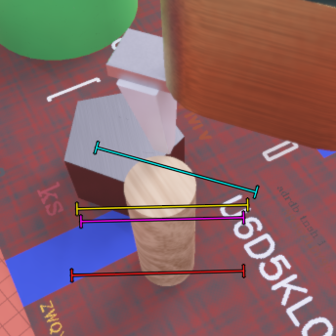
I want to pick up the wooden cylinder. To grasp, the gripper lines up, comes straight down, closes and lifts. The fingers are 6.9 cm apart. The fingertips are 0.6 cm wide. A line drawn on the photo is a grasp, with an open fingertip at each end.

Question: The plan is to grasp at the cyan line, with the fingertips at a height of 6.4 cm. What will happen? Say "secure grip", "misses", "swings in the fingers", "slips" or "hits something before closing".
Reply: slips
